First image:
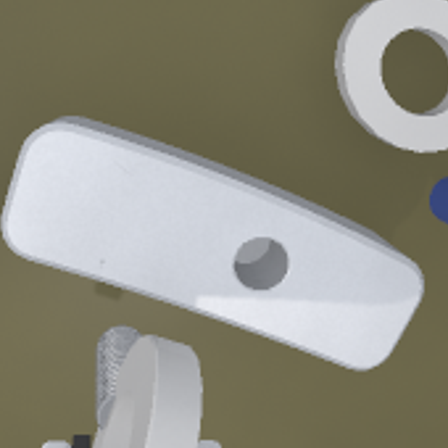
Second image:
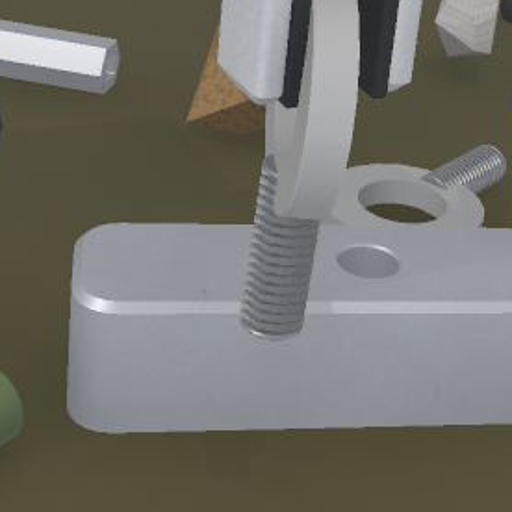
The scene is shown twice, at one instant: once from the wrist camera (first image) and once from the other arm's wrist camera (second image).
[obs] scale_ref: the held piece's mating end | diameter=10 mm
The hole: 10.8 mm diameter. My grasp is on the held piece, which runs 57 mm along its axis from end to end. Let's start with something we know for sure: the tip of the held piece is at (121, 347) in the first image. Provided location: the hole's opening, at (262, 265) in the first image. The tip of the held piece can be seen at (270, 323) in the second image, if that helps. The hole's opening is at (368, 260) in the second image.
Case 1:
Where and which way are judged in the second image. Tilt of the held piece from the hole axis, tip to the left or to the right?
left
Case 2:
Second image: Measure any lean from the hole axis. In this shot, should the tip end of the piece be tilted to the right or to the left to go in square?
It should be tilted to the right.
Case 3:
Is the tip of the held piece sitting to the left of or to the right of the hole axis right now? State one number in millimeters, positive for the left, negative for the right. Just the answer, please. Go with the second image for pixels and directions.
14.6
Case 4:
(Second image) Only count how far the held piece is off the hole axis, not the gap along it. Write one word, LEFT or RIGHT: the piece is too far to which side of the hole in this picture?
LEFT
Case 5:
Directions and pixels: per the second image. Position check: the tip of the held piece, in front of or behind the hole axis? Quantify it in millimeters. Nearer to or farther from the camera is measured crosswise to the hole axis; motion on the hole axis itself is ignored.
28.3 mm in front
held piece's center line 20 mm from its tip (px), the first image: (125, 397)
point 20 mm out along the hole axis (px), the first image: (285, 301)
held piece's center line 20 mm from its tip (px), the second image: (289, 206)
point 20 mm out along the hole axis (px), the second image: (382, 157)
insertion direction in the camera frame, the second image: [-0.12, 0.93, 0.34]
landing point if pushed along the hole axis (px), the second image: (268, 343)
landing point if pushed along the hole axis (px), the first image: (121, 339)
